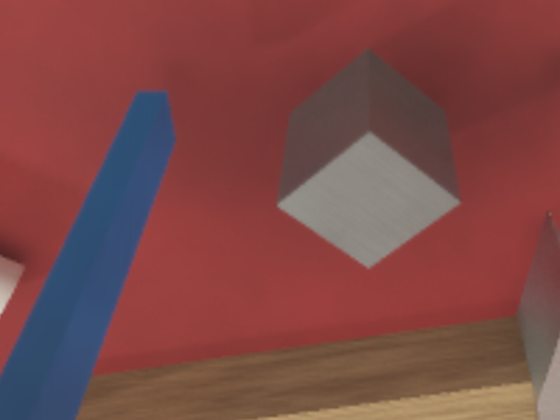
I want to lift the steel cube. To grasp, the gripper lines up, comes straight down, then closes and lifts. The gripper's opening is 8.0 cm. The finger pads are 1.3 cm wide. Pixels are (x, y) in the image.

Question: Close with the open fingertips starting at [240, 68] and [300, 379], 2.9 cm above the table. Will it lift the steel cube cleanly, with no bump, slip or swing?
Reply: No
